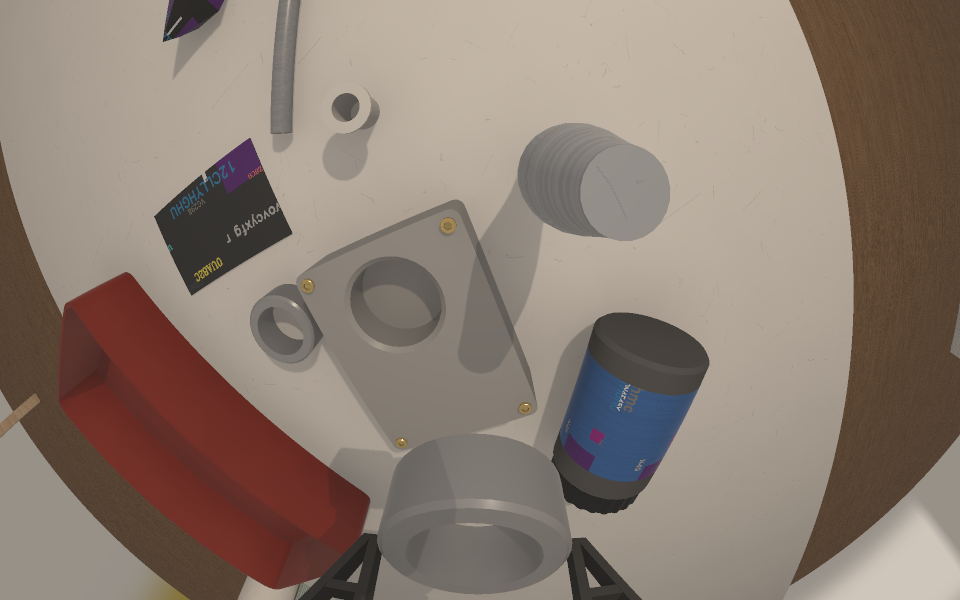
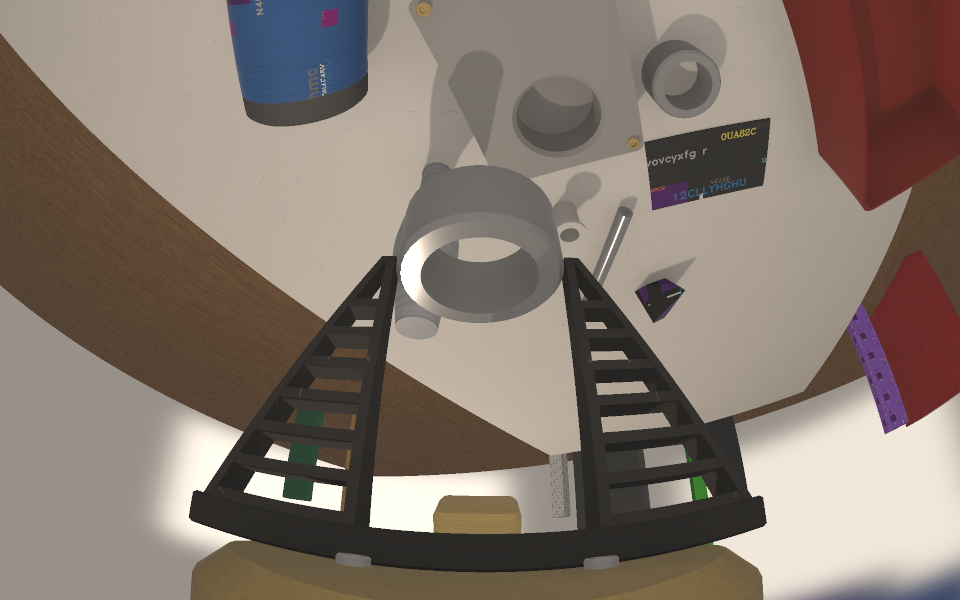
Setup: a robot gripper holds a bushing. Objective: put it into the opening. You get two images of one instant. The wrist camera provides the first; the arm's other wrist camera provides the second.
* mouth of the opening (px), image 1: (393, 307)
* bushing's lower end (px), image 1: (476, 494)
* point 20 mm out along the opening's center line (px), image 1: (381, 329)
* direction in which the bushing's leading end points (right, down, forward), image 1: [0.02, -0.37, 0.93]
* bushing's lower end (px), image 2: (479, 227)
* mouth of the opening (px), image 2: (560, 118)
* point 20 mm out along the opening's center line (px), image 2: (568, 140)
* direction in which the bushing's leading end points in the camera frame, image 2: [0.00, -0.81, 0.59]
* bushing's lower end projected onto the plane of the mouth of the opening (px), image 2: (481, 95)
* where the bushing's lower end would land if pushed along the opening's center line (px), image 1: (479, 330)

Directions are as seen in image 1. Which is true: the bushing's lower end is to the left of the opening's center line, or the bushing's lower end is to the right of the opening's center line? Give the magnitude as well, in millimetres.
36 mm right

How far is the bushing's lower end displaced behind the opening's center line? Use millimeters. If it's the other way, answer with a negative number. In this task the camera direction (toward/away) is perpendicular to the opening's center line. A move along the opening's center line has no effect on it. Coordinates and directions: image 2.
-17

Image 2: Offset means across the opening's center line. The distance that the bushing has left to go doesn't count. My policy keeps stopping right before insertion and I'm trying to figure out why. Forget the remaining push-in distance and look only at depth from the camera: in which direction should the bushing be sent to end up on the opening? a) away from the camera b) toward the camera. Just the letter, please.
a

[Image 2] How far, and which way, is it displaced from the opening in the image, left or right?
31 mm left

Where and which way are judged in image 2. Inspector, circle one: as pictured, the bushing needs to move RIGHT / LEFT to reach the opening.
Right
